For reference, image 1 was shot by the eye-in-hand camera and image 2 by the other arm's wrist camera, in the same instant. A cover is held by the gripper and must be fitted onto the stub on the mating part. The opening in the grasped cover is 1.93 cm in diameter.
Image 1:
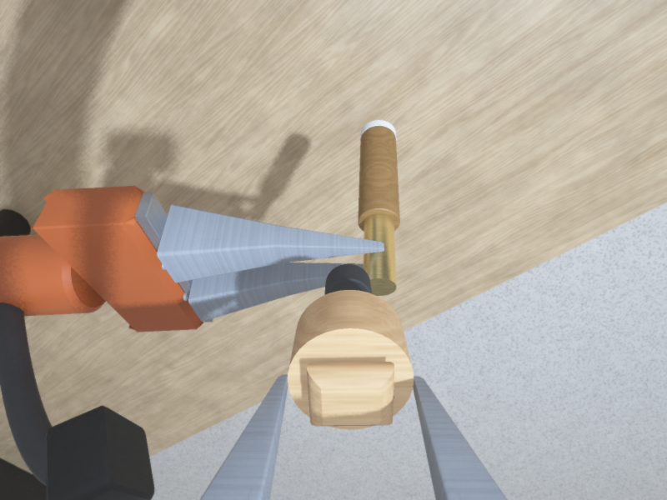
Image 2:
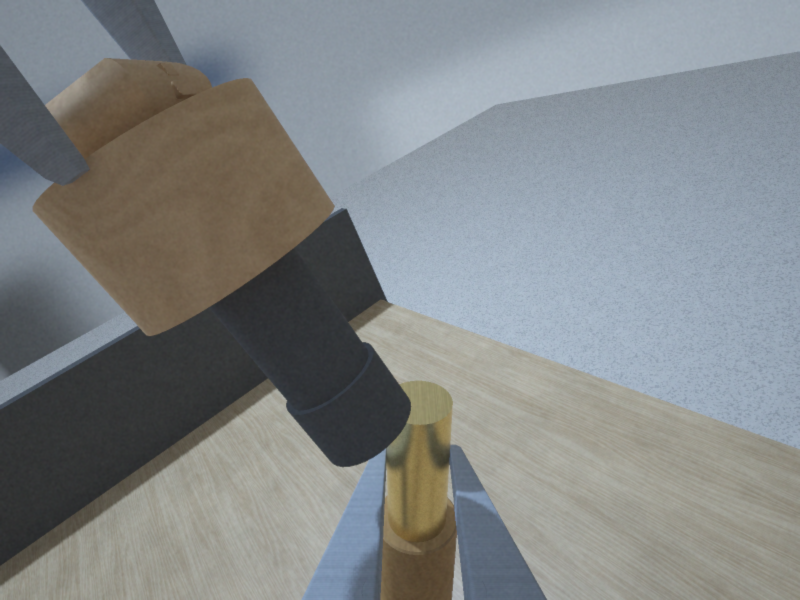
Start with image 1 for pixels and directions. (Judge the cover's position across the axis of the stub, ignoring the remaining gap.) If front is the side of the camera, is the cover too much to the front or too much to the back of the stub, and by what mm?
Too much to the front, 12.4 mm.
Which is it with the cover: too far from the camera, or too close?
Too close to the camera, 12.4 mm.
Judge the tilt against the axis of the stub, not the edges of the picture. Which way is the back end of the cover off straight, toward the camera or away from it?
Toward the camera, by 30.8°.
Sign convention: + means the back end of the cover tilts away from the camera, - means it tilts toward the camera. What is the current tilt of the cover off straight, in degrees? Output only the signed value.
-30.8
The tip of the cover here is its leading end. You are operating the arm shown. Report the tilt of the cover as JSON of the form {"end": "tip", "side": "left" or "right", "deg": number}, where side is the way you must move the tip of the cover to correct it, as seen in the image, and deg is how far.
{"end": "tip", "side": "right", "deg": 3.2}
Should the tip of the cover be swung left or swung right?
It should be swung right.
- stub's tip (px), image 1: [379, 287]
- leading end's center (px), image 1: [348, 284]
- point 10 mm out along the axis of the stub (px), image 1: [379, 303]
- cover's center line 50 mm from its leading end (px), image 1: [349, 339]
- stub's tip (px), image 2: [418, 401]
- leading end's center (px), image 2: [369, 427]
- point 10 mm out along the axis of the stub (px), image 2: [419, 372]
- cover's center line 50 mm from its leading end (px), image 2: [238, 258]
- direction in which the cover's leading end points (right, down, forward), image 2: [0.51, 0.78, 0.35]
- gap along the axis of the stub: 6.1 mm
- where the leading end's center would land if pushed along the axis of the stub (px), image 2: [370, 446]
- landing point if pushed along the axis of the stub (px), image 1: [348, 274]
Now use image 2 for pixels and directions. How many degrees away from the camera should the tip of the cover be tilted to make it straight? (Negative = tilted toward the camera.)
4.6°
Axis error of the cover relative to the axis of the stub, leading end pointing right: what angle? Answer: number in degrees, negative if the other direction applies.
30.6
